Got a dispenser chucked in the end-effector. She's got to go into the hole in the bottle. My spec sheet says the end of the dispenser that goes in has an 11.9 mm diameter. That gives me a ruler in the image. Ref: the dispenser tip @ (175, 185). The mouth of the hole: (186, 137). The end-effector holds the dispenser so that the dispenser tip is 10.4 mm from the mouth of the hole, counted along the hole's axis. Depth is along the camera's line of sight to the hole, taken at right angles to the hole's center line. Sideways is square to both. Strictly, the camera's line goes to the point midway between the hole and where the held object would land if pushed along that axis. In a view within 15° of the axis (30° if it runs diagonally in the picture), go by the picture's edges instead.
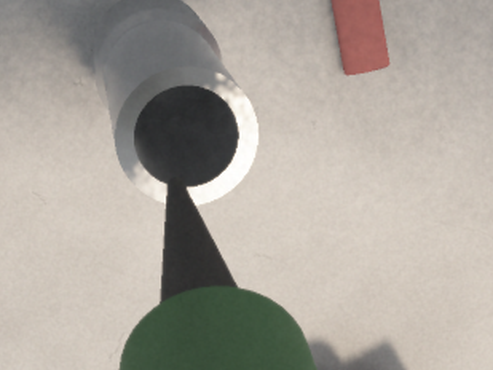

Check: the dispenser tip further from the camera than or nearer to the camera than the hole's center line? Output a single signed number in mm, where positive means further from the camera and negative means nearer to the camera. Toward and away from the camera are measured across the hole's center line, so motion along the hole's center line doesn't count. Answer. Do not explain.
+3

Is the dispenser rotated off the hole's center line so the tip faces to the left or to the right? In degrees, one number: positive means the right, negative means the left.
+3

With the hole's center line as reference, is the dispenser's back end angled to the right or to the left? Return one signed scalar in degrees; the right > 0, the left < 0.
-3

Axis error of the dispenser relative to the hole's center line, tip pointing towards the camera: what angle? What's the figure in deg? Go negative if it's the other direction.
+8

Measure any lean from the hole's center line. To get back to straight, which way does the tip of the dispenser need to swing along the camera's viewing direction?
Away from the camera
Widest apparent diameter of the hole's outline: 106 px
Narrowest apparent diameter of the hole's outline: 101 px
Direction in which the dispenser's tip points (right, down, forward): [-0.03, -0.34, 0.94]
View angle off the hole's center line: 15 deg
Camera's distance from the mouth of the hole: 17.1 cm
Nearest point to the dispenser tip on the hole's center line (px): (194, 155)
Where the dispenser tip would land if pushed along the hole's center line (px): (168, 165)
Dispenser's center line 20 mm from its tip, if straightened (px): (190, 231)
